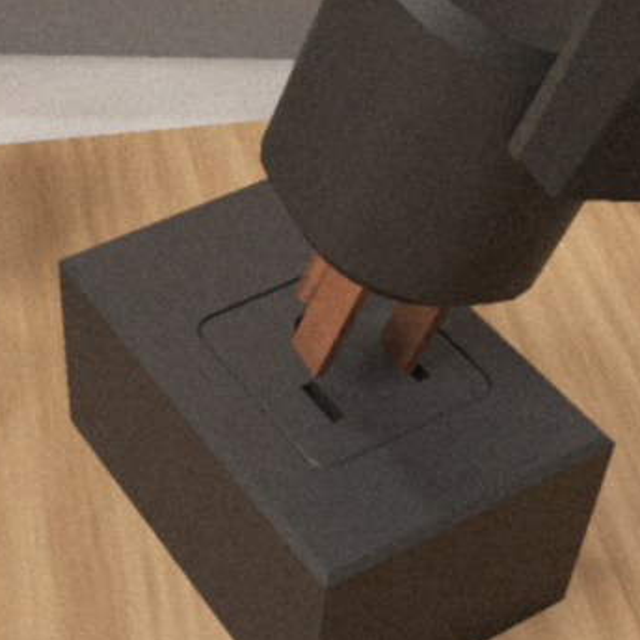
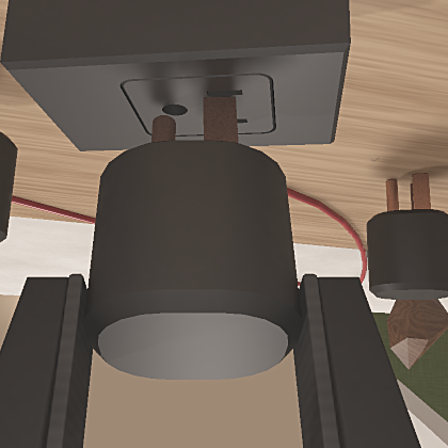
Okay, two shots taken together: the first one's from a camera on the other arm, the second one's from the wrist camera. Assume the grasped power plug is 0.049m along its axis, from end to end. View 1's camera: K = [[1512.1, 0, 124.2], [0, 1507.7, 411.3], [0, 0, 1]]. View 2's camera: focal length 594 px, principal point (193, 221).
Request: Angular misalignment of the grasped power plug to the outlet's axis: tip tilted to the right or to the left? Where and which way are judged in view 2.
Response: Left
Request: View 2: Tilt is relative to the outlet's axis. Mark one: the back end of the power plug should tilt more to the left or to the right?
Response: left
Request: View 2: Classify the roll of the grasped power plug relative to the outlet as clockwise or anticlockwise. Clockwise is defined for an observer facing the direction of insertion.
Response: Clockwise
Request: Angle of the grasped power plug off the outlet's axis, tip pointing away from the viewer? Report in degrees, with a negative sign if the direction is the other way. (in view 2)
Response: 19
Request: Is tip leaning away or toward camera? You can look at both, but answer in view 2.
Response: away
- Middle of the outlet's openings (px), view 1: (341, 355)
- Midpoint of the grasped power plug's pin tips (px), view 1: (332, 331)
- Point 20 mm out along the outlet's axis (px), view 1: (355, 233)
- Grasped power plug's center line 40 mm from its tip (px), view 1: (478, 53)
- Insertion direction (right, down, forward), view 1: [0.02, 0.67, 0.74]
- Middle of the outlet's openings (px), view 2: (203, 108)
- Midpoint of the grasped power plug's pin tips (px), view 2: (193, 121)
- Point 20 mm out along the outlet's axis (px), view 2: (199, 202)
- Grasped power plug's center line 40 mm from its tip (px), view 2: (193, 297)
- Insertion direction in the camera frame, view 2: [0.04, -0.96, 0.27]
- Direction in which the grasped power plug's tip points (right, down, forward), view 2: [0.00, -0.82, 0.57]
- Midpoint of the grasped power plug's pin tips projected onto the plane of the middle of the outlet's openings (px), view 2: (193, 109)
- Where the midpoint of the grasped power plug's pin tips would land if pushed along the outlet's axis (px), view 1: (330, 346)
